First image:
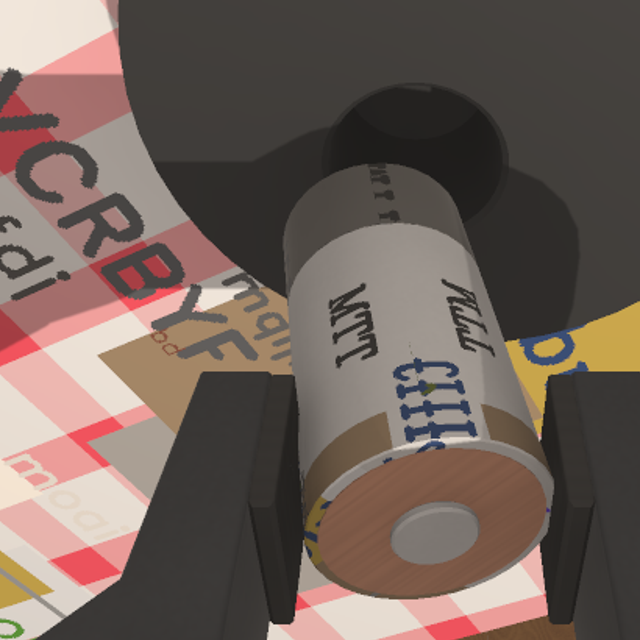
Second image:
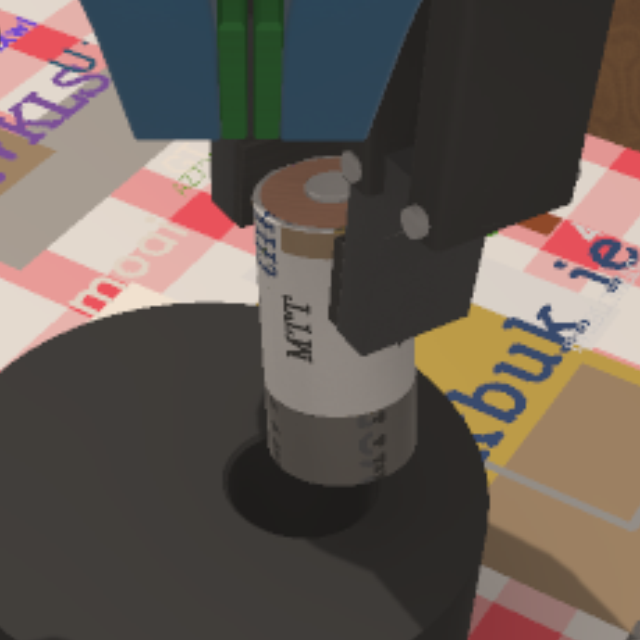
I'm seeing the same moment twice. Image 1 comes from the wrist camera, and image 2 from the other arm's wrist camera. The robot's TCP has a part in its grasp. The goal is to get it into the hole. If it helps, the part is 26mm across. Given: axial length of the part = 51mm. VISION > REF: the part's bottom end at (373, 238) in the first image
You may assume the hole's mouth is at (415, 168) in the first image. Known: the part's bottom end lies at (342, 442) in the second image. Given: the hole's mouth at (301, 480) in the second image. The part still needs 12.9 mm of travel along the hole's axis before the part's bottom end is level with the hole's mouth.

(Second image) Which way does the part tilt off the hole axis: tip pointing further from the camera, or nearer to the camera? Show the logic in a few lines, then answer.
Tip at (342, 442)
50 mm back along its center line: (332, 191)
If it were straight, that would be at (361, 214)
The difference has a component of 25.2 px further from the camera
At about 3.75 px/mm, that's 25.2 / 3.75 = 6.7 mm
Its back end leans asin(6.7 / 50) = 8° that way, so its tip points nearer to the camera
=> nearer
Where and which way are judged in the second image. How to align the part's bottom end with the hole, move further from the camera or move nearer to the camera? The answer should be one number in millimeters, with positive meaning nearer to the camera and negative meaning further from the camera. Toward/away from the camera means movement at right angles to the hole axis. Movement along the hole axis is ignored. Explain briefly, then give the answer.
The second image: tip at (342, 442), hole at (301, 480)
The first image: tip at (373, 238), hole at (415, 168)
Let g be the gap along the axis, d the offset away from the second image's camera, and s the offset to the right in the second image
s ≈ 6.9 mm
In the second image it looks 7.2 mm out along the axis: 0.7 g + 0.71 d - 0.01 s = 7.2
In the first image it looks -6.0 mm across the axis (right is positive): 0.82 d - 0.57 s = -6.0
Solving: g = 12.9 mm, d = -2.5 mm
=> -2.5
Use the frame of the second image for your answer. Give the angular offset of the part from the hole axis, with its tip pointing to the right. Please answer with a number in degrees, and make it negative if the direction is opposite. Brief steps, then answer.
Tip at (342, 442)
50 mm back along its center line: (332, 191)
If it were straight, that would be at (361, 214)
The difference has a component of 30.5 px to the left
At about 6.31 px/mm, that's 30.5 / 6.31 = 4.8 mm
Its back end leans asin(4.8 / 50) = 6° that way, so its tip points to the right
=> 6
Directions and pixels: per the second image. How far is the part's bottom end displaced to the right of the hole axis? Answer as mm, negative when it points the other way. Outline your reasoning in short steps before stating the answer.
Tip at (342, 442), hole at (301, 480)
Gap along the axis ≈ 12.9 mm
Pushed straight in, it lands at (337, 493)
Its miss has a component of 37.7 px to the right
Scale that way ≈ 5.47 px/mm
Offset = 37.7 / 5.47 = 6.9 mm
=> 6.9
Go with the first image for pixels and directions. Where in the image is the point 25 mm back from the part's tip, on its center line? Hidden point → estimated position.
(398, 357)
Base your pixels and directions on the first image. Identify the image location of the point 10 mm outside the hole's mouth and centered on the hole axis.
(415, 204)
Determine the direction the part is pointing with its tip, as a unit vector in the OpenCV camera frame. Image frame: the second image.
[0.06, 0.81, 0.59]
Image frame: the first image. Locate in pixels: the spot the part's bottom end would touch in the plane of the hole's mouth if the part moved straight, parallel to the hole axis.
(376, 190)
